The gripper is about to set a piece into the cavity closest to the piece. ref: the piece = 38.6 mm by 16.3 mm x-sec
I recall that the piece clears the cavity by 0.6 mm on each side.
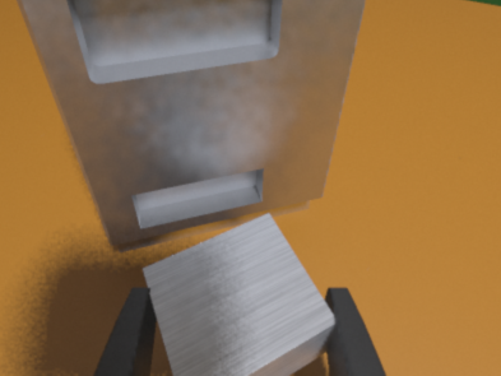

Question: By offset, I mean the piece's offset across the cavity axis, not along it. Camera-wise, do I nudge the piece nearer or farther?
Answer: nearer

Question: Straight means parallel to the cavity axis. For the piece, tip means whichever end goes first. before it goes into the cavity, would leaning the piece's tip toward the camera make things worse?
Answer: no

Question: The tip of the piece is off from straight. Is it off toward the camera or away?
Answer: away

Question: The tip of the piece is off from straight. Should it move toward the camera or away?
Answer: toward

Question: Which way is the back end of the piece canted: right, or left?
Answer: It's canted right.

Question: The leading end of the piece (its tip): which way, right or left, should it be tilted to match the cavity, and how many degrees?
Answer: Right, 12°

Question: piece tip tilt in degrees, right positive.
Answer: -12
